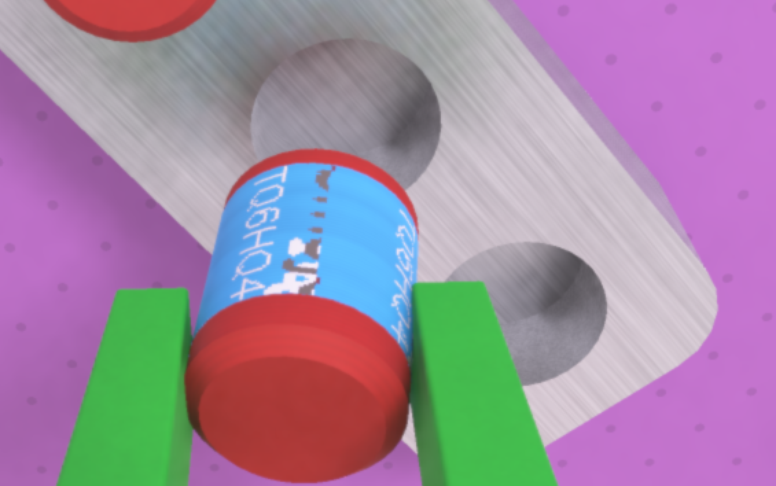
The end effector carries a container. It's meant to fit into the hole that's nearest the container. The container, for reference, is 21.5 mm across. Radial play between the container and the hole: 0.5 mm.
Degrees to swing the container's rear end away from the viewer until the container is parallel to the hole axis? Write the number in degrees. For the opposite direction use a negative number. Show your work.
If it were straight, the container would be seen about 30° from end-on
It's seen about 40° from end-on
Its rear end leans 40 - 30 = 10° away from the viewer, so its leading end points toward the viewer
So: -10

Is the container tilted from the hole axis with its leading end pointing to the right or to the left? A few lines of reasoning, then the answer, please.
Leading end at (321, 216)
30 mm back along its center line: (292, 420)
If it were straight, that would be at (330, 381)
The difference has a component of 42.7 px to the left
At about 10.91 px/mm, that's 42.7 / 10.91 = 3.9 mm
Its rear end leans asin(3.9 / 30) = 7° that way, so its leading end points to the right
So: right

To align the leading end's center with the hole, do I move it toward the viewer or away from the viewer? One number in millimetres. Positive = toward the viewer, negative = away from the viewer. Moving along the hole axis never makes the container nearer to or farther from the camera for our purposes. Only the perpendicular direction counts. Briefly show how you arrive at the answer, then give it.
Leading end at (321, 216), hole at (345, 127)
Gap along the axis ≈ 13.9 mm
Pushed straight in, it lands at (318, 158)
Its miss has a component of 28.6 px away from the viewer
Scale that way ≈ 7.5 px/mm
Offset = 28.6 / 7.5 = 3.8 mm
So: 3.8

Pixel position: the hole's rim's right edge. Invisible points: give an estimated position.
(441, 120)

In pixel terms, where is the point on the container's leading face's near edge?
(314, 152)

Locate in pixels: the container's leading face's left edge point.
(244, 215)

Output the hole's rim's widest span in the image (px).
190

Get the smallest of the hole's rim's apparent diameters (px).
170

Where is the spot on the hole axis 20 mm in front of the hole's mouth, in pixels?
(354, 211)

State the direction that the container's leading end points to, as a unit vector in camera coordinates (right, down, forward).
[0.12, -0.64, 0.76]

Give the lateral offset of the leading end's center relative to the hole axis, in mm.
5.2
